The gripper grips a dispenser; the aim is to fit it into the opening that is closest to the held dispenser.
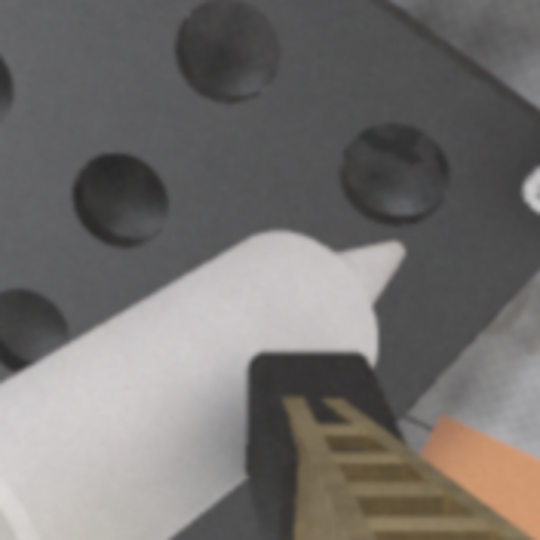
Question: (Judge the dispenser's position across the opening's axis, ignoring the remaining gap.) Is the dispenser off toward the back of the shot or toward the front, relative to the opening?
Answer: Toward the back
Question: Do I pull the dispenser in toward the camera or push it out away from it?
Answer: Pull it in toward the camera, 4 mm.
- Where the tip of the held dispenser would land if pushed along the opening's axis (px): (409, 216)
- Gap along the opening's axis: 11 mm
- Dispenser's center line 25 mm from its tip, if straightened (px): (358, 347)
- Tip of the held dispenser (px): (395, 250)
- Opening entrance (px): (394, 175)
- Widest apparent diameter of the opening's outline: 111 px
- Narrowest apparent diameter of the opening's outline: 102 px
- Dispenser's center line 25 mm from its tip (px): (269, 336)
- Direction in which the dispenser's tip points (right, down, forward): [0.65, -0.31, 0.70]
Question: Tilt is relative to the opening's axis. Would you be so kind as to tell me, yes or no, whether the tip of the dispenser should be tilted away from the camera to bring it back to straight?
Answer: Yes
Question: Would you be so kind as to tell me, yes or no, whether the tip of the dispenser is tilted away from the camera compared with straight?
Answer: No
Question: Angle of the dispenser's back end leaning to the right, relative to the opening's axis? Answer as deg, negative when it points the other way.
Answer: -19
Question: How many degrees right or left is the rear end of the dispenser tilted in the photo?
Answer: 19° left.
